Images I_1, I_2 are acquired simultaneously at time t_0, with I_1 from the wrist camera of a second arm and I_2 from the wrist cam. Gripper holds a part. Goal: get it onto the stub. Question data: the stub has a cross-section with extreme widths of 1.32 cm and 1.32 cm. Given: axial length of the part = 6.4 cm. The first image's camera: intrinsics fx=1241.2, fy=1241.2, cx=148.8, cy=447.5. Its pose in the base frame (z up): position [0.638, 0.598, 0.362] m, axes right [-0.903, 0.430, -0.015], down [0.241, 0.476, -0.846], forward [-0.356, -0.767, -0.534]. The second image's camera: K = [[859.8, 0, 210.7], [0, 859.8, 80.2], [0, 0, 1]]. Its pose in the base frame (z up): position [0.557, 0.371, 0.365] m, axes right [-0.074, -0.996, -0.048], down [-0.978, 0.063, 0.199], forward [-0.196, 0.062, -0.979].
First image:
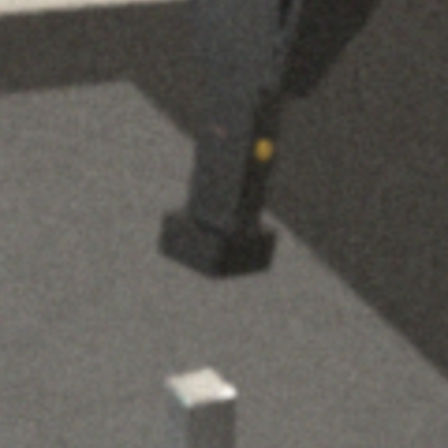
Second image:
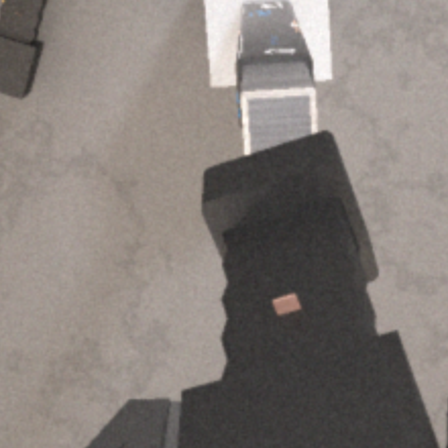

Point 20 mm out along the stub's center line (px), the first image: [199, 308]
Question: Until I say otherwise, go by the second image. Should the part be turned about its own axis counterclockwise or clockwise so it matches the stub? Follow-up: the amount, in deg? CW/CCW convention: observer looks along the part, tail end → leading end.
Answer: Clockwise, 16.0°
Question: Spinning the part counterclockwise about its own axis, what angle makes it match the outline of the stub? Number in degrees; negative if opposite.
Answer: -16.0
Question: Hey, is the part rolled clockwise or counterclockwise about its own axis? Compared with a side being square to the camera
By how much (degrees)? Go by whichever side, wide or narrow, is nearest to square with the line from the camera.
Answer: Counterclockwise, 12.9°
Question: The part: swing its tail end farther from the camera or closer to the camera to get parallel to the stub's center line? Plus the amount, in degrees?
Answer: Closer, 11.3°
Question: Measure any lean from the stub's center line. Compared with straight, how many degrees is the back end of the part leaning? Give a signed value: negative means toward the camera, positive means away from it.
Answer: +11.3°
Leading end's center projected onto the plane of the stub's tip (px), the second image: [280, 145]
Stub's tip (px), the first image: [199, 384]
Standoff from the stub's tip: 30.8 mm
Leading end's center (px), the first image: [213, 262]
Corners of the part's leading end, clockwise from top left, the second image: [200, 168], [330, 126], [370, 238], [246, 276]
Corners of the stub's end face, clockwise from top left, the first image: [166, 378], [209, 368], [232, 389], [188, 400]
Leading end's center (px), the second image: [286, 204]
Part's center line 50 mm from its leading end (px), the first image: [256, 34]
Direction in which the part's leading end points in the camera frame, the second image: [0.02, -0.39, 0.92]
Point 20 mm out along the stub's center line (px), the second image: [283, 159]
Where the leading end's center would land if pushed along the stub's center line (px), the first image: [212, 381]
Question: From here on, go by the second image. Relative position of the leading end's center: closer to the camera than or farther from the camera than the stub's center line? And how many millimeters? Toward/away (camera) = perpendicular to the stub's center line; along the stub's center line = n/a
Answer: Farther, 3.4 mm
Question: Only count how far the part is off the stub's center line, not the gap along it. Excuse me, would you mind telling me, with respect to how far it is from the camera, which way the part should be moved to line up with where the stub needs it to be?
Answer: Nearer the camera
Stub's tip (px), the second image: [280, 127]
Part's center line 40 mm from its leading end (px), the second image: [310, 409]
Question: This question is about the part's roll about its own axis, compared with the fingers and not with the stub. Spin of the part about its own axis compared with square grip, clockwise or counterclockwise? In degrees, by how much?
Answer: Counterclockwise, 15.5°
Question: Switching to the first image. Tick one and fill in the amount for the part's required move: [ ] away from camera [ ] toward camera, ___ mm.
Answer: Toward camera, 1.5 mm
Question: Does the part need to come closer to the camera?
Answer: Yes.
